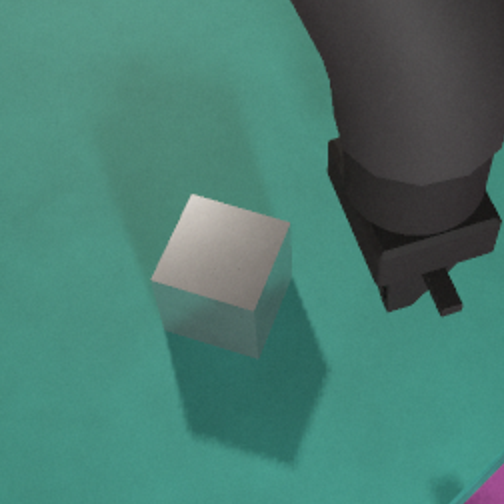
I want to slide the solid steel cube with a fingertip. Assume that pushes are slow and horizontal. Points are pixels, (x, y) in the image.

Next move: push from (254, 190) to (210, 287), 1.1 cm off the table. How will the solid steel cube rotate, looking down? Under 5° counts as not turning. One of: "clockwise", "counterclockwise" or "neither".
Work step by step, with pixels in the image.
In the image, it goes mostly down.
The center of mass is at (225, 277). Projected to the push's height, it's at (227, 293).
The push's line passes left of the center of mass.
Pushing down, left of the center of mass, turns it counterclockwise.
Answer: counterclockwise
